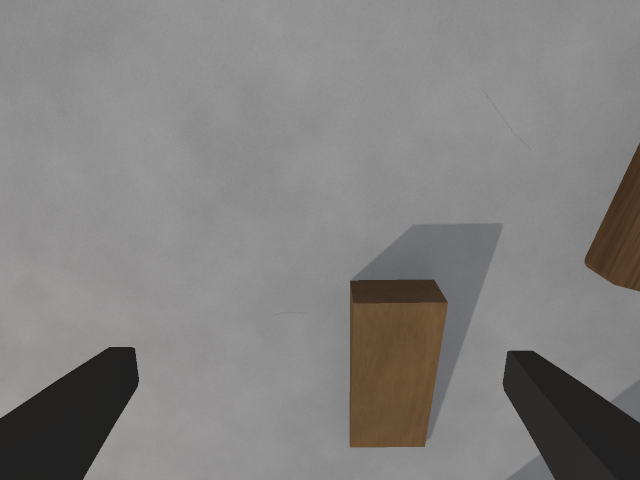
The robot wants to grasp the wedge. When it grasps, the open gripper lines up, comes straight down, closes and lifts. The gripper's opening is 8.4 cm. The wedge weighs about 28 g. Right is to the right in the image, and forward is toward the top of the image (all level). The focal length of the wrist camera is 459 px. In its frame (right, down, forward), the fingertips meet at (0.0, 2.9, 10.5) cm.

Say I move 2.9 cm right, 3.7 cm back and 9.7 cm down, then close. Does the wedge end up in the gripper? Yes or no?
Yes

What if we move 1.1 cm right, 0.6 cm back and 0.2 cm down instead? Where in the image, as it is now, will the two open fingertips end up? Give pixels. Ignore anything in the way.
(190, 380) and (545, 384)

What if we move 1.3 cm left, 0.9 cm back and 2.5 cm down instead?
(130, 343) and (423, 345)

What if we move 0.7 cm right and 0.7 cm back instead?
(170, 390) and (531, 393)

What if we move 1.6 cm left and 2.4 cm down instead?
(111, 316) and (413, 318)

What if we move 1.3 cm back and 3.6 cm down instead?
(186, 334) and (455, 336)

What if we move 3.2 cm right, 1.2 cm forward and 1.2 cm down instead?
(278, 296) and (621, 298)
